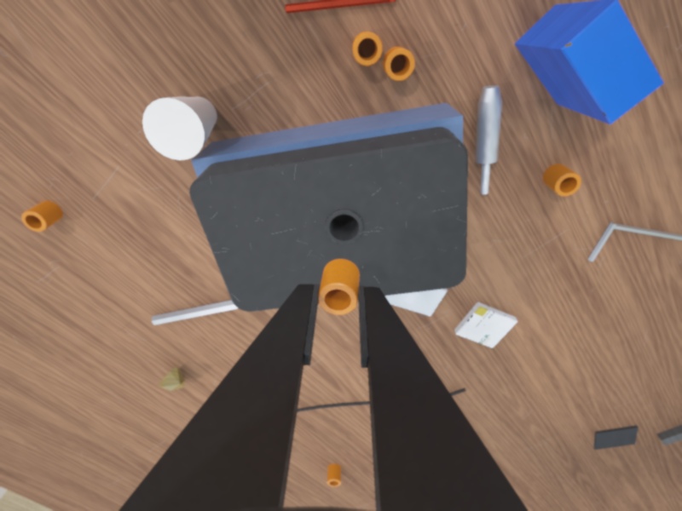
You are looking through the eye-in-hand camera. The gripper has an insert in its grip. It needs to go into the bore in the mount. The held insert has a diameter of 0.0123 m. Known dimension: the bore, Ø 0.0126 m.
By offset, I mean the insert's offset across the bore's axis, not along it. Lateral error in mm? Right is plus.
-0.7 mm

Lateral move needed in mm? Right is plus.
0.7 mm

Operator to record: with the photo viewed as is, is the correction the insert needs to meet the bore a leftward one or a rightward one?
Rightward

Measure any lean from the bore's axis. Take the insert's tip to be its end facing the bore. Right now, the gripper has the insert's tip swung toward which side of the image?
Right

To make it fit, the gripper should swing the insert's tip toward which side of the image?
Left

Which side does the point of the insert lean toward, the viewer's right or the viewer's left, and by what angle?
The viewer's right, 4°
